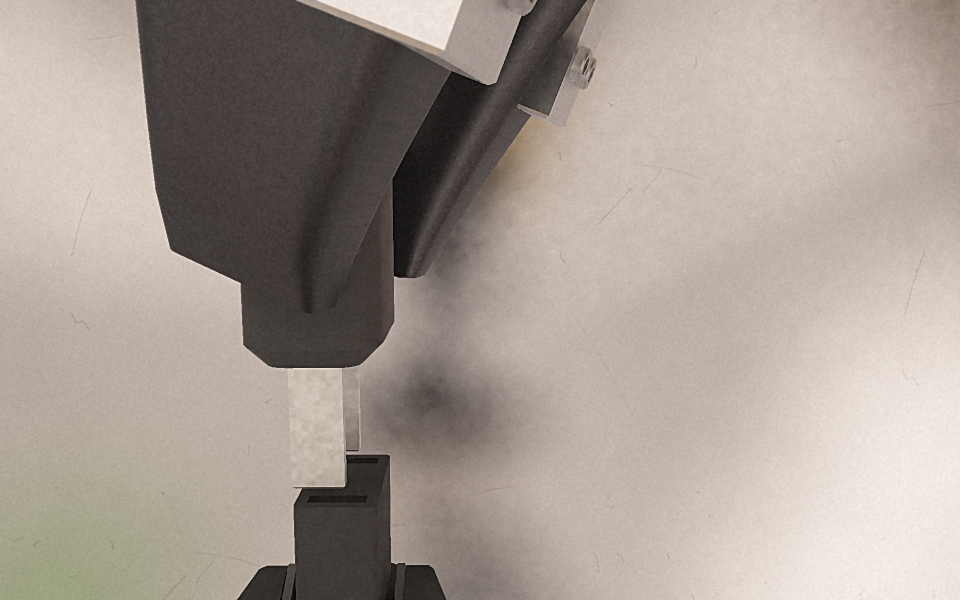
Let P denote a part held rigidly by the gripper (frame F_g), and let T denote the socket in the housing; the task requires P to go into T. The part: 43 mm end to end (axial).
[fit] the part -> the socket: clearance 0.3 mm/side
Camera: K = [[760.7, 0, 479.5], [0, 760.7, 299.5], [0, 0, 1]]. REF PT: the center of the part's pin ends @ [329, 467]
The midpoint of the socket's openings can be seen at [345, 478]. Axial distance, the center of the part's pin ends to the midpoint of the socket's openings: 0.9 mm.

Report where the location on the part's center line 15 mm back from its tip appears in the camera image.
[325, 354]
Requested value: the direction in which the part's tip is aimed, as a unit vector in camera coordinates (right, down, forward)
[0.00, 0.99, 0.15]
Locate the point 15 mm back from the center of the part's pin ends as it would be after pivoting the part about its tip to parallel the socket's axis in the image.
[326, 353]
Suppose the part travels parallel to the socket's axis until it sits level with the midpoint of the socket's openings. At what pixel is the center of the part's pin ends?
[329, 474]
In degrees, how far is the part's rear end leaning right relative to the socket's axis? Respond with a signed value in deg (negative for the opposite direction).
0
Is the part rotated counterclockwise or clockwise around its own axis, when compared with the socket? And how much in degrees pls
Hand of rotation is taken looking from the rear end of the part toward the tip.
0°
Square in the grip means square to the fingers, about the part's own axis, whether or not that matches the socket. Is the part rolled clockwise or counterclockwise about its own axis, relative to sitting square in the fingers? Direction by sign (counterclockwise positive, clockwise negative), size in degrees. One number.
15
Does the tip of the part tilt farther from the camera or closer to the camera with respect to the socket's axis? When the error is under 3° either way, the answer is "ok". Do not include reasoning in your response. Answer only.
ok
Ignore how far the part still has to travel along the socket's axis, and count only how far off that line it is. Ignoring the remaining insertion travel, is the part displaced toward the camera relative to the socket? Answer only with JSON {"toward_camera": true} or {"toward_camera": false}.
{"toward_camera": false}
